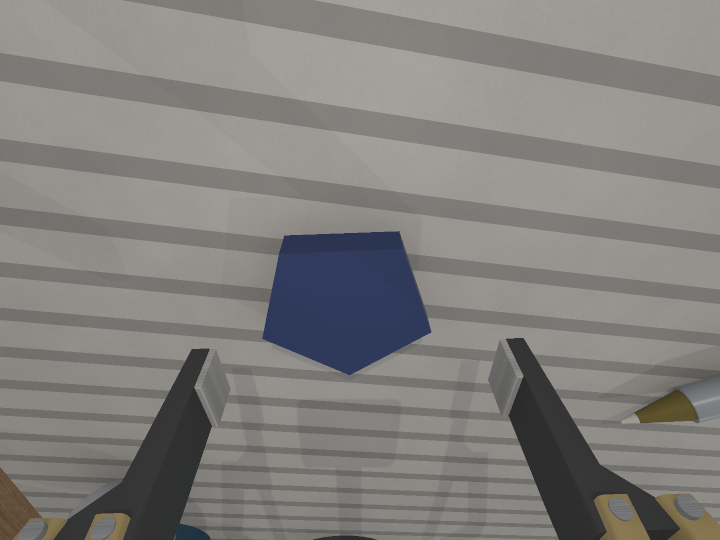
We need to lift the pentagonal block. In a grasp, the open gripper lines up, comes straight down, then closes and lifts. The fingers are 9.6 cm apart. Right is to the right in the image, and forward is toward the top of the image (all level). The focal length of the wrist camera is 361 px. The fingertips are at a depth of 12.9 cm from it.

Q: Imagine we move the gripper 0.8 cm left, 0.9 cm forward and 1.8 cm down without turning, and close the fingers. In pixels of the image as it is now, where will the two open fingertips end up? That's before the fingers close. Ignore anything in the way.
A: [211, 317] and [462, 309]

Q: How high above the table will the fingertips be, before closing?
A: 0.9 cm

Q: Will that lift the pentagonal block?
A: Yes
